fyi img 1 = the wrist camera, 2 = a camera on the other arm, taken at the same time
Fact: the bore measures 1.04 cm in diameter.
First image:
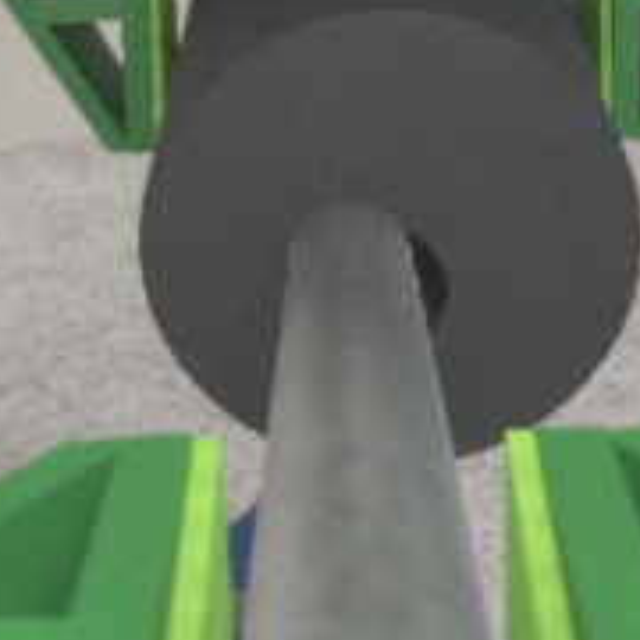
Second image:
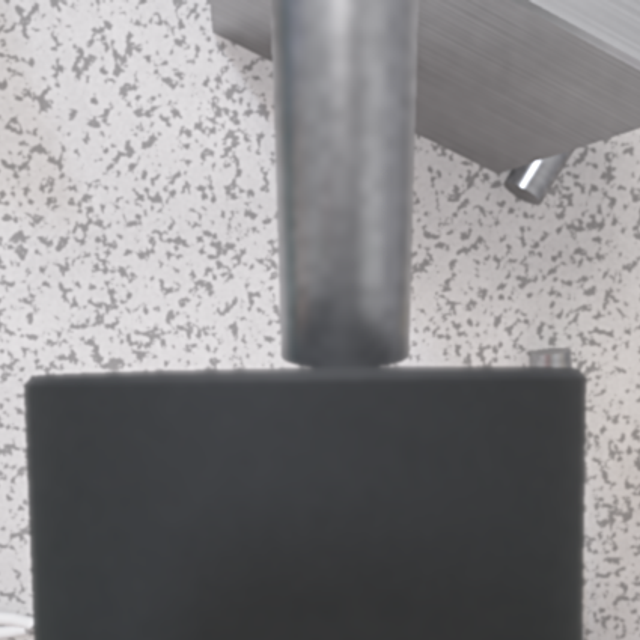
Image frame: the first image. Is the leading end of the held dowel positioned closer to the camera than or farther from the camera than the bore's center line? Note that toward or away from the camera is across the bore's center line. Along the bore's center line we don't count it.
Closer
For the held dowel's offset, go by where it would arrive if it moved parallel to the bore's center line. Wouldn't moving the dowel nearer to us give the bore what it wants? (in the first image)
No
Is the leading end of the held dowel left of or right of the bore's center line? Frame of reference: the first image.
Left
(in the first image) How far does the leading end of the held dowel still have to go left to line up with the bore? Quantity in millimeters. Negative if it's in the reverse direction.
-2
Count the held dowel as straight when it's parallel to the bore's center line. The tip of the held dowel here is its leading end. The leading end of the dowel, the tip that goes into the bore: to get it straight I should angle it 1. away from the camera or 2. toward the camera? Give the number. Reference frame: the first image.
2
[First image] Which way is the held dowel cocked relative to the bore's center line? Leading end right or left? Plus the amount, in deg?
0 degrees
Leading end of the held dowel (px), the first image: (350, 261)
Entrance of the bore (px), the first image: (374, 291)
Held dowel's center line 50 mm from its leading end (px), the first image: (360, 505)
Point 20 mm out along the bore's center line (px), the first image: (381, 447)
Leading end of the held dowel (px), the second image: (344, 354)
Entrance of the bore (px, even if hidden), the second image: (320, 374)
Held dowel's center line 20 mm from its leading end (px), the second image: (344, 18)
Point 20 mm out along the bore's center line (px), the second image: (316, 83)
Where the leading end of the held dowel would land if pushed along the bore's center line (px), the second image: (345, 373)
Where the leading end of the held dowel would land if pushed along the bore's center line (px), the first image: (350, 253)
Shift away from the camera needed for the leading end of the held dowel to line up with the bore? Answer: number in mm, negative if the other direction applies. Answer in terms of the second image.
3
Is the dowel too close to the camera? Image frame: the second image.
Yes.
